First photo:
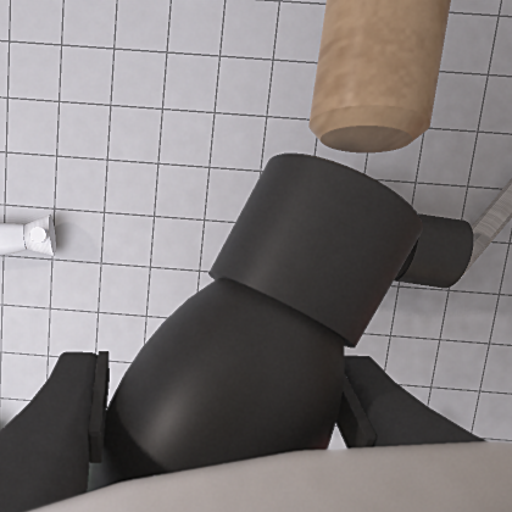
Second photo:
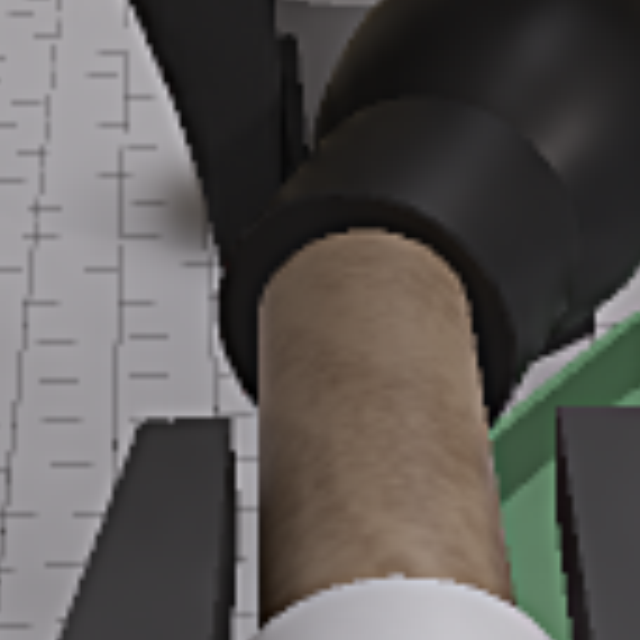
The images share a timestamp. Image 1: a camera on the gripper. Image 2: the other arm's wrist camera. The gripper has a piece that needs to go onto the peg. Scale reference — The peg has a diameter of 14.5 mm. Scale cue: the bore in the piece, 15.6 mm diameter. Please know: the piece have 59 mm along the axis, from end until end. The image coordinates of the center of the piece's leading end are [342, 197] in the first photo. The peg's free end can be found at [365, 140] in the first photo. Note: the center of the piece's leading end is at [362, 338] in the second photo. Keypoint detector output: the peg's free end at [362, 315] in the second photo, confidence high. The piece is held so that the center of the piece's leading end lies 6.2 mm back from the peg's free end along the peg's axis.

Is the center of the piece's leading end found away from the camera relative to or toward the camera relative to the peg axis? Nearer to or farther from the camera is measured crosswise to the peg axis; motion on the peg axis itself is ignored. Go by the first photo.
Away

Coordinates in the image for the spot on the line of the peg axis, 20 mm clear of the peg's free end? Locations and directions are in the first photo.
[341, 296]

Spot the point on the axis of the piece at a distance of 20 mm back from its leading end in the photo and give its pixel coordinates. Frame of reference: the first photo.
[271, 324]

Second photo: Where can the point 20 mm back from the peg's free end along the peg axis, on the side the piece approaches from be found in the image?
[352, 191]

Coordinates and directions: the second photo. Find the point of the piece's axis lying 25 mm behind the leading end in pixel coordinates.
[464, 197]

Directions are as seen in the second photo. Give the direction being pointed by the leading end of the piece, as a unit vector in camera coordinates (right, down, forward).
[-0.33, 0.53, -0.79]

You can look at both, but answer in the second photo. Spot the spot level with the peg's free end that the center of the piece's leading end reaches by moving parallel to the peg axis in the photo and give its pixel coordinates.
[366, 379]

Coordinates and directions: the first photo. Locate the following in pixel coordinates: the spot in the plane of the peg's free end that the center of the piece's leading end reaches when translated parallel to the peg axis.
[349, 151]

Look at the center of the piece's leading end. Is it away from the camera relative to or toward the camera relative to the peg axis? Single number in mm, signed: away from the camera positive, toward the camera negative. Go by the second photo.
+5.2

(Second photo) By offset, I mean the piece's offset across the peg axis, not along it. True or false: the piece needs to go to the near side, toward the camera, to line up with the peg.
True
